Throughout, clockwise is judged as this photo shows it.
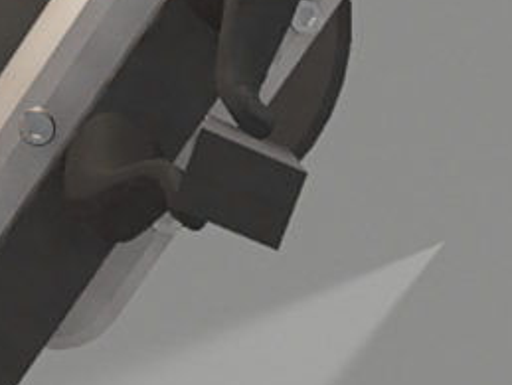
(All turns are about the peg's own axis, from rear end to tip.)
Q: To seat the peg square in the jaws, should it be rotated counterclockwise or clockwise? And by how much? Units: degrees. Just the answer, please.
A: Clockwise, 14°
